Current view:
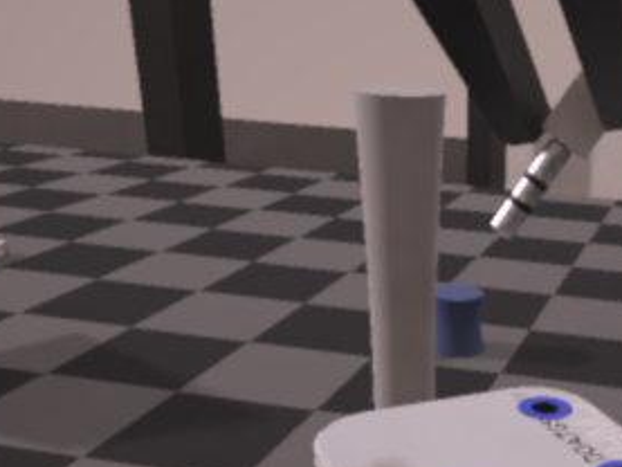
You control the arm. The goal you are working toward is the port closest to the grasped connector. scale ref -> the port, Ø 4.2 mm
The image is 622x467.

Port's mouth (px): (545, 408)
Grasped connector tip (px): (499, 233)
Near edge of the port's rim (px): (545, 414)
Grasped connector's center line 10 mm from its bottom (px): (544, 169)
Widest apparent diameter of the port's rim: 29 px
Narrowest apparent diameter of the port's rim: 12 px
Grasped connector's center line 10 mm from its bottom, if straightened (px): (501, 155)
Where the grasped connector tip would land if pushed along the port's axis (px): (494, 408)
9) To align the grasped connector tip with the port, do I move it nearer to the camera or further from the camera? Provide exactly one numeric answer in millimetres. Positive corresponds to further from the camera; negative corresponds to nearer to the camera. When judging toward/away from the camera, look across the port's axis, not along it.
1.0
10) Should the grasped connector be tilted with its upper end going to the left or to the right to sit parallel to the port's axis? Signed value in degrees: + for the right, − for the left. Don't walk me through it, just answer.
-33.3
